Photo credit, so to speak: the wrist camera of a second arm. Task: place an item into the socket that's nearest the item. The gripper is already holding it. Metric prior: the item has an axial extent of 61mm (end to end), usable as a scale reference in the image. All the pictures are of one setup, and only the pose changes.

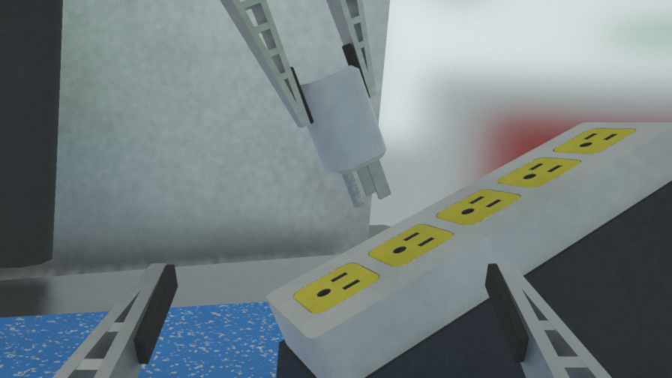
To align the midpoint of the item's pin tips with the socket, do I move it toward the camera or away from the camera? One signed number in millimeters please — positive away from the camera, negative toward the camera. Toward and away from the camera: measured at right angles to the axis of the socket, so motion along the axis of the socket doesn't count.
-5.6
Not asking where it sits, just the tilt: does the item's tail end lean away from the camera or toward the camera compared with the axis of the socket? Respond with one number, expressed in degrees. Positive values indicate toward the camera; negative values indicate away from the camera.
0
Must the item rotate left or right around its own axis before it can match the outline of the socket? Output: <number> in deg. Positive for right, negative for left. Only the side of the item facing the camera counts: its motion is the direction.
0
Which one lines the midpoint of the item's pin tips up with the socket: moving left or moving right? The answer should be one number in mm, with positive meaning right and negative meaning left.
10.6
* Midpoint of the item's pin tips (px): (369, 199)
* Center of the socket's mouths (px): (409, 244)
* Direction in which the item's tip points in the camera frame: [0.34, 0.90, 0.26]

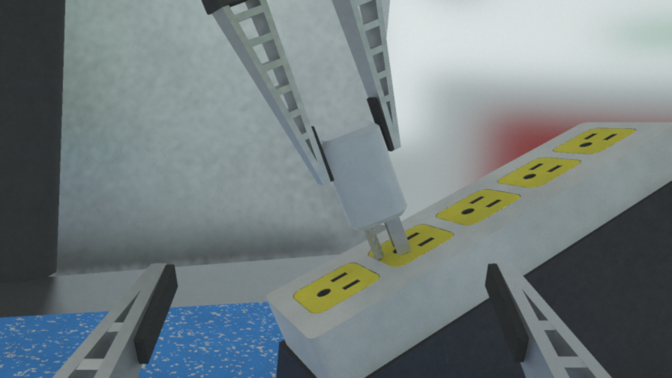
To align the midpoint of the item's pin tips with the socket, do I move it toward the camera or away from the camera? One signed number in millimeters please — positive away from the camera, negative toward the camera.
4.0
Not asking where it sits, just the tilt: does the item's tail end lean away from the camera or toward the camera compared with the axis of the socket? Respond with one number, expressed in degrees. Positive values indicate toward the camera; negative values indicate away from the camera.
-2
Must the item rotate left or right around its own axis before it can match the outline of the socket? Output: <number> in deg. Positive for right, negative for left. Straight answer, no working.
20
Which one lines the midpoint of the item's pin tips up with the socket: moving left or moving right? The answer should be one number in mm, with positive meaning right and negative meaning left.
9.3
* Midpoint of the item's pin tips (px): (391, 253)
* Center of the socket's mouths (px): (409, 244)
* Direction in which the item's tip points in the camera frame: [0.35, 0.91, 0.23]

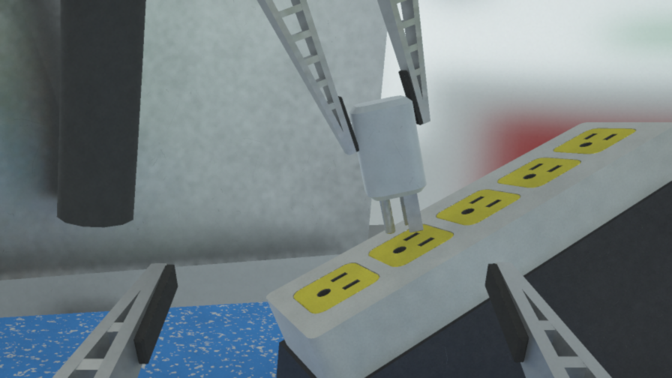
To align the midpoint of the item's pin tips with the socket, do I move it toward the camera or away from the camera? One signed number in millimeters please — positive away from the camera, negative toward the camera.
-1.8
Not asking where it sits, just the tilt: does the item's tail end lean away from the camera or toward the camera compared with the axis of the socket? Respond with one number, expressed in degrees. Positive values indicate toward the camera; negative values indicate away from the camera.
-4
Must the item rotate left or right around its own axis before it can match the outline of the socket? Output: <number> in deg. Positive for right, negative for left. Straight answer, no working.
22
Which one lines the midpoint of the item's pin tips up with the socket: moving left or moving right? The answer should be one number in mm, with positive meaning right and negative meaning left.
0.7
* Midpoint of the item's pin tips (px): (403, 230)
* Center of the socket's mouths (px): (409, 244)
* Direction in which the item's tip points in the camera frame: [0.20, 0.96, 0.21]

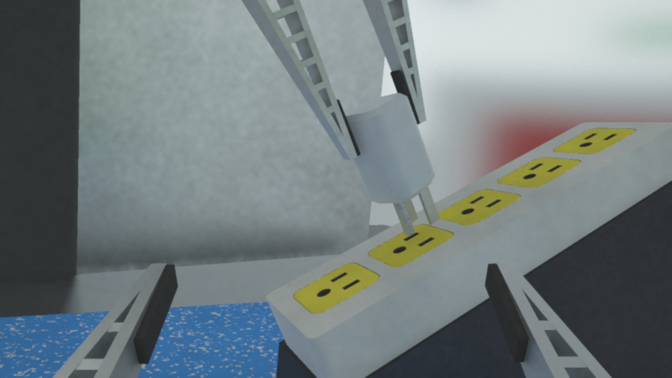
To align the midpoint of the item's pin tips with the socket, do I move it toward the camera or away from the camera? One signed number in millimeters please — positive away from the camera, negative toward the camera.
1.3
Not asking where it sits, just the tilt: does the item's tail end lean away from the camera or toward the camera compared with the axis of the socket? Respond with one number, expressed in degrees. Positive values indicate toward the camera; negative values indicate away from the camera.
1
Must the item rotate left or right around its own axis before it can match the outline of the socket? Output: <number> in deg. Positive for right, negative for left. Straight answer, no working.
-19
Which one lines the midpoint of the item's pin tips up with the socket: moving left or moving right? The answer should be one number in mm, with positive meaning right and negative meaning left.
-6.0
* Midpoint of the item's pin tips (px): (417, 227)
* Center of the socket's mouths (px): (409, 244)
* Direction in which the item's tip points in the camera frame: [0.37, 0.89, 0.27]

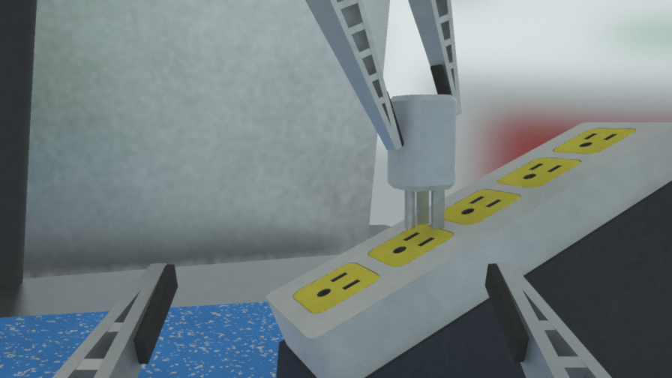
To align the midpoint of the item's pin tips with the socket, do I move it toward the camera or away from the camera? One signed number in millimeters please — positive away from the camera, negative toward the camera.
-2.5
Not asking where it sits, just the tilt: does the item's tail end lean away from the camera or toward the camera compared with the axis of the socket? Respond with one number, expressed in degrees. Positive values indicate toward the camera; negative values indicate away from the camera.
-10
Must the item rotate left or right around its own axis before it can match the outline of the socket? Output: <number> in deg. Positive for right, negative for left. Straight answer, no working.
0
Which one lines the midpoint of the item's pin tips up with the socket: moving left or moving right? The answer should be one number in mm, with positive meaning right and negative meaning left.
-7.3
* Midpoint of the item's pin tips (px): (420, 227)
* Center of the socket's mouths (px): (409, 244)
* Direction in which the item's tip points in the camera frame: [0.01, 0.99, 0.12]
